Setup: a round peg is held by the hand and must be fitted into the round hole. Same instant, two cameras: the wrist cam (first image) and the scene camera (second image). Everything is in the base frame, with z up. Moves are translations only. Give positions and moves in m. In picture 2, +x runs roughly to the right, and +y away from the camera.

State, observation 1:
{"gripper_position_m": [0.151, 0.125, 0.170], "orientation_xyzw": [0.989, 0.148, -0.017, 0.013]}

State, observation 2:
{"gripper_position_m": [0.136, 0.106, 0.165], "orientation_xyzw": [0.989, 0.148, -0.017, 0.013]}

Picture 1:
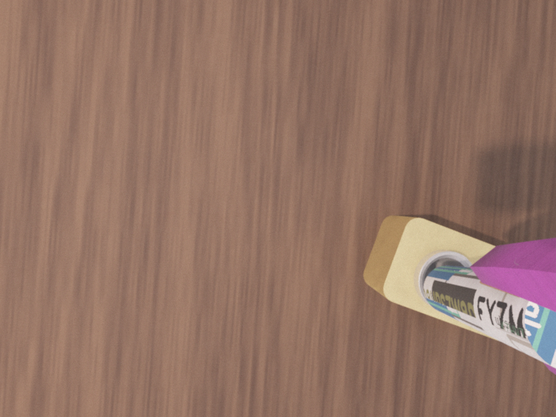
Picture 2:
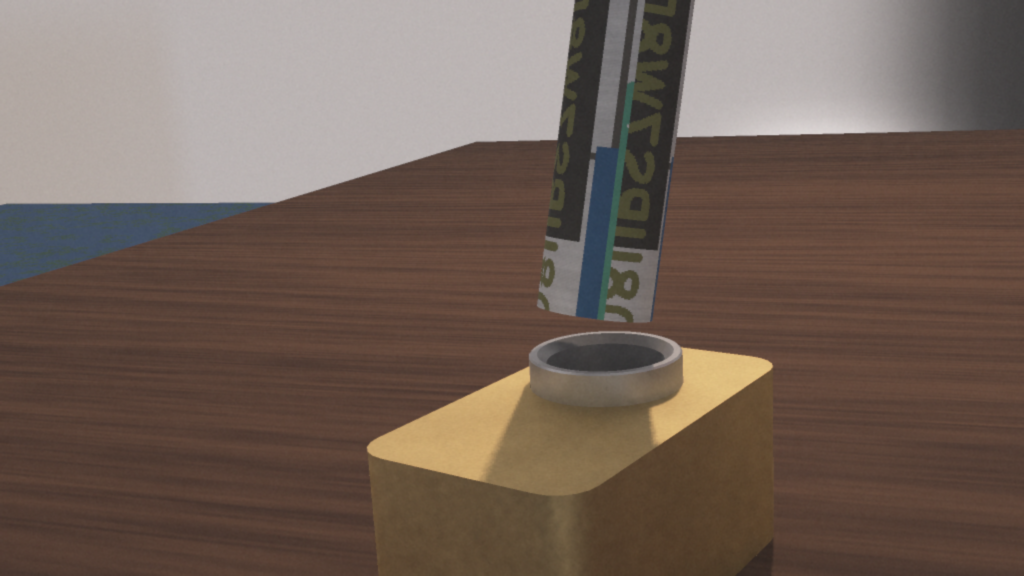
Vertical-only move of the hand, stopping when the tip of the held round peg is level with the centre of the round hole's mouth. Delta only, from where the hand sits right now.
[0.000, 0.000, -0.008]
